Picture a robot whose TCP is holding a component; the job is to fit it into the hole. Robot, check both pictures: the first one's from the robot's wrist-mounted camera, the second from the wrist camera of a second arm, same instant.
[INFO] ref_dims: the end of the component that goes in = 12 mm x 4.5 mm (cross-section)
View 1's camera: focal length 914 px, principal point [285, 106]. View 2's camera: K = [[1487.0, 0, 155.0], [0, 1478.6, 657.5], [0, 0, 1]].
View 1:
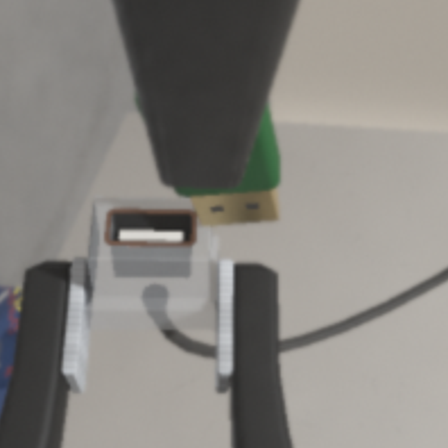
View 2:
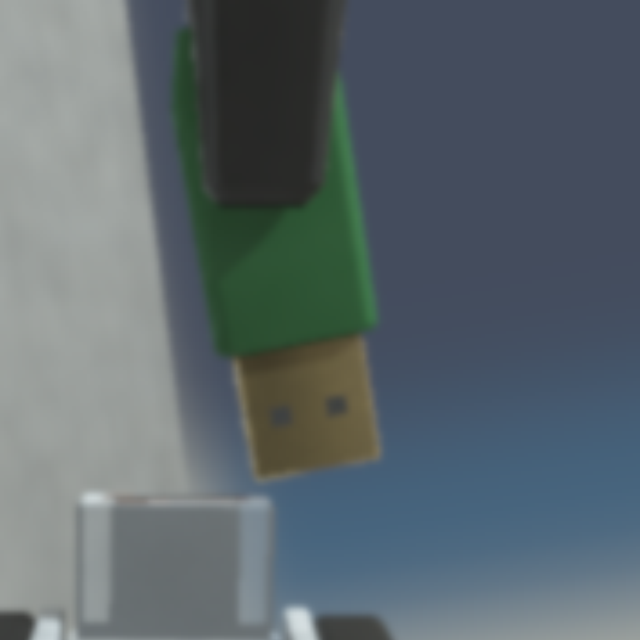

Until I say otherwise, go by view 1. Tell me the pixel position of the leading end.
[240, 211]
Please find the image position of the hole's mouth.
[151, 227]
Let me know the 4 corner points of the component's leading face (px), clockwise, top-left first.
[202, 201], [278, 195], [279, 221], [201, 227]
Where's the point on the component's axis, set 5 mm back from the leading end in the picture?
[235, 196]
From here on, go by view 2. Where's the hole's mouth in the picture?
[175, 498]
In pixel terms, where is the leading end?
[316, 467]
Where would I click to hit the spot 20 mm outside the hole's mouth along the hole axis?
[177, 285]
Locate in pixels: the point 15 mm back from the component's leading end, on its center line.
[290, 311]
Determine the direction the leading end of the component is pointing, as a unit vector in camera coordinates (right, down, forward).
[0.19, 0.95, 0.24]
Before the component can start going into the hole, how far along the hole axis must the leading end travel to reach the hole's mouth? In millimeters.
3 mm
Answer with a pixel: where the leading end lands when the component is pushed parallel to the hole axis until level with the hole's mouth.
[315, 499]
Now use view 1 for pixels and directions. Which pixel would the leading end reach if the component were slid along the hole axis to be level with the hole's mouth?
[239, 221]
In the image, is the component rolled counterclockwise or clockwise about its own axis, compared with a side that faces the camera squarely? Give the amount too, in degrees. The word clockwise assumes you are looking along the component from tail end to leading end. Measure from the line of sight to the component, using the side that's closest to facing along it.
Clockwise, 16°
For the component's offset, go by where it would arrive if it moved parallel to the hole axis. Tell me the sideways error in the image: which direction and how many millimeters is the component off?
Right, 14 mm
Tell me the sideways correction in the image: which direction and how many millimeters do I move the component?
Left, 14 mm
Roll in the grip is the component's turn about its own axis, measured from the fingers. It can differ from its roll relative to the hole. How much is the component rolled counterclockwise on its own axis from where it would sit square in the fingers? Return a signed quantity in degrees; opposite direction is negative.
0
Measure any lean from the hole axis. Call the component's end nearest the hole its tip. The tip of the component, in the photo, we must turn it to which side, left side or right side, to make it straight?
left
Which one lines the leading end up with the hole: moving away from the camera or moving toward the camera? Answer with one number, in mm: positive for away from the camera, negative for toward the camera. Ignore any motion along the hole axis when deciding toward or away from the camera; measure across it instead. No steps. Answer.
-1
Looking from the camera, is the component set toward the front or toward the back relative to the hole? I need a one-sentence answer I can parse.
It is set toward the back.
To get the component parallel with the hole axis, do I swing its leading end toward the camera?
Yes
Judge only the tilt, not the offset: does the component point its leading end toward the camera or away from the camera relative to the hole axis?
Away
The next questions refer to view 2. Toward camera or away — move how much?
2 mm toward the camera.
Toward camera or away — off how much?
2 mm away from the camera.
